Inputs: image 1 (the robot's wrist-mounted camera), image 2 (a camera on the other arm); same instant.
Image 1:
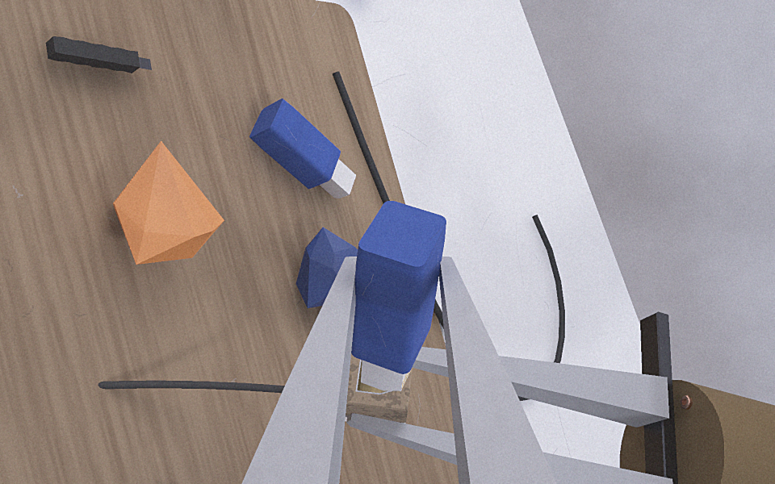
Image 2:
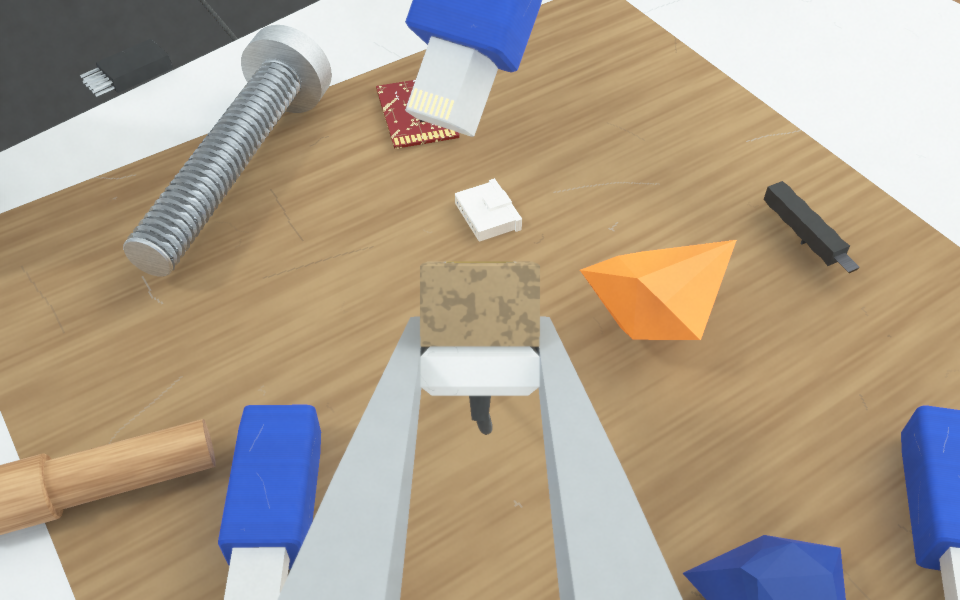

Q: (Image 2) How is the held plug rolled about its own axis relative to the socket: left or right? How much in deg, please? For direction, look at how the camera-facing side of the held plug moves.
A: 15° left
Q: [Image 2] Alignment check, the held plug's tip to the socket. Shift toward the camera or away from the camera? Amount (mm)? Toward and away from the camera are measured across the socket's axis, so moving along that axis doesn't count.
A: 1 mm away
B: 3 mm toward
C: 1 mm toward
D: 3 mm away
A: D
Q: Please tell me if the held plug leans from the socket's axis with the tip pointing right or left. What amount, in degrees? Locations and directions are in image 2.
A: 20° left
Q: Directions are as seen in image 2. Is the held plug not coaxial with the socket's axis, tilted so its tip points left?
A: Yes
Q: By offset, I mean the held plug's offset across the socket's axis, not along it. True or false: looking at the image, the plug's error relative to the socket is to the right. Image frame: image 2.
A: False
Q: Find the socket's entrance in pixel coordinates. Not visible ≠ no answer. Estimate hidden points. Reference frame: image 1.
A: [378, 372]
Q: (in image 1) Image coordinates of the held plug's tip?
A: [387, 372]
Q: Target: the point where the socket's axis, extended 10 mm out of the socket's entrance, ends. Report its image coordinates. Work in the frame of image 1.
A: [378, 361]
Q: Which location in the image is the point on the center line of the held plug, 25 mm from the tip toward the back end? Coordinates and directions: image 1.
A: [394, 310]
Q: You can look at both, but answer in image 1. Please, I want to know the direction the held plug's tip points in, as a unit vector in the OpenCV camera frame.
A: [-0.07, 0.73, 0.68]
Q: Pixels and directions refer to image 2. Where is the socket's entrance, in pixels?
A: [480, 262]
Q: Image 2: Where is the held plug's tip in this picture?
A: [436, 122]
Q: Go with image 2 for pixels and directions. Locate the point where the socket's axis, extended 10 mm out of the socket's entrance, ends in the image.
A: [480, 209]
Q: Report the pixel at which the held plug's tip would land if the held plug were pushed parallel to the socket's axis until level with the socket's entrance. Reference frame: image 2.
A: [436, 262]
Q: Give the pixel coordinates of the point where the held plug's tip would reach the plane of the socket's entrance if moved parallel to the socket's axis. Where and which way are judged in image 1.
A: [386, 399]
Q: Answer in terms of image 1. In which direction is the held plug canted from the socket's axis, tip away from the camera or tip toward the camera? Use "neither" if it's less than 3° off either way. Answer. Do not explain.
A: Toward
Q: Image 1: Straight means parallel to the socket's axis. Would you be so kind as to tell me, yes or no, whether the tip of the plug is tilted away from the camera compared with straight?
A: No
